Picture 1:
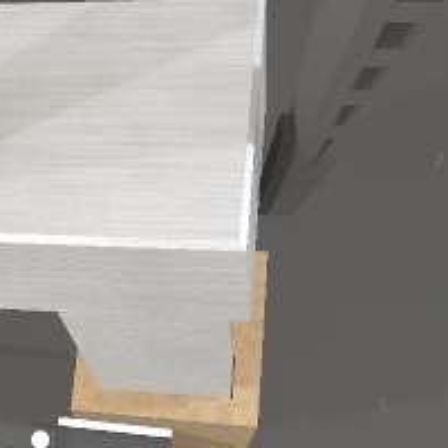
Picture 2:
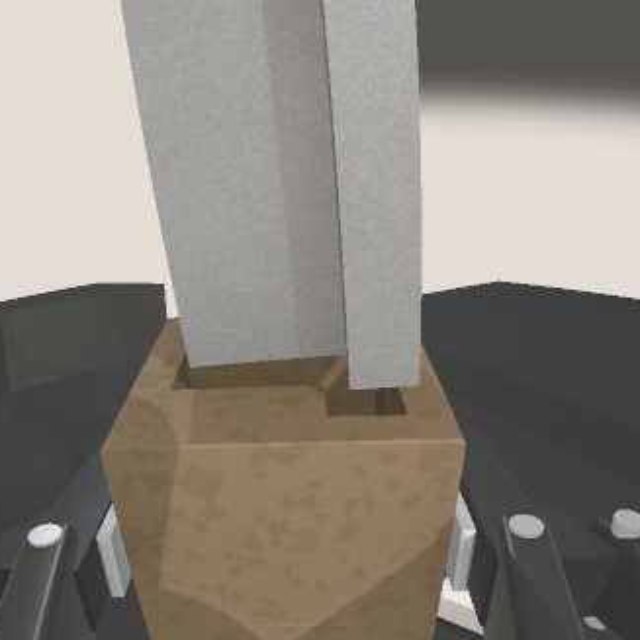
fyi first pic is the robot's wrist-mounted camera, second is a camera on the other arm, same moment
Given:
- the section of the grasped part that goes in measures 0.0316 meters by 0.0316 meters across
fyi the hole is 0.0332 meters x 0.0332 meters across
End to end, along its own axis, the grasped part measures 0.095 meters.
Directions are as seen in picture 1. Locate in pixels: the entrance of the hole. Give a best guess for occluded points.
(171, 328)
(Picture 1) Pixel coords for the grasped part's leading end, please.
(170, 332)
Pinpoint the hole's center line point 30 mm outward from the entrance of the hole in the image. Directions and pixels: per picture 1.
(171, 289)
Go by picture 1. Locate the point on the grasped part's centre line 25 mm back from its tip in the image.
(159, 292)
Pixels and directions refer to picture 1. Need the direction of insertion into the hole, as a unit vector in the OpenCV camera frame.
[0.08, 0.30, 0.95]
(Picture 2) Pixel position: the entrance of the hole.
(284, 364)
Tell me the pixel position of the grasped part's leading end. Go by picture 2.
(298, 335)
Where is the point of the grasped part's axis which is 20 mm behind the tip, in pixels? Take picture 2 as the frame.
(285, 209)
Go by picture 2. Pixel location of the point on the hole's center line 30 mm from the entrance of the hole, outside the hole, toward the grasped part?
(276, 169)
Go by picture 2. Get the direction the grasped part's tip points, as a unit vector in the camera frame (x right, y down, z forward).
[0.09, 0.75, 0.65]
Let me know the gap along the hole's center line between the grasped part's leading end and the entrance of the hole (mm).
4.7 mm
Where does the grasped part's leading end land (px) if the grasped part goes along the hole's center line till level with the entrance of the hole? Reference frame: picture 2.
(299, 364)
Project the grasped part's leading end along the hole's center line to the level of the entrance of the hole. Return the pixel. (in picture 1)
(170, 337)
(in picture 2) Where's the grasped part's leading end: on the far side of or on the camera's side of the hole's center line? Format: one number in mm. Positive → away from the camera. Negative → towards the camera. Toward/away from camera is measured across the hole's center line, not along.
+0.1
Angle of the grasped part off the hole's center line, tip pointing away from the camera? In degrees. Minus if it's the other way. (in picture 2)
+6
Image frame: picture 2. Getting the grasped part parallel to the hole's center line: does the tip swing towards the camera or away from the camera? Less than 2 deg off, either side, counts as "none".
towards
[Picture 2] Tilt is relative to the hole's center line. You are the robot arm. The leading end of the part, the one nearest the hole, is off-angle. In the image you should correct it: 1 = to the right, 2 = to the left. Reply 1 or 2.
2
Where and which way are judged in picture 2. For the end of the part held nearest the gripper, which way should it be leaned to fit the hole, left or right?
right
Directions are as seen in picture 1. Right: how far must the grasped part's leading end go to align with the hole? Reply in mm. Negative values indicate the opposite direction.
0.0
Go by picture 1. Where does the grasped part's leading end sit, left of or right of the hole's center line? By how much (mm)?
0.0 mm
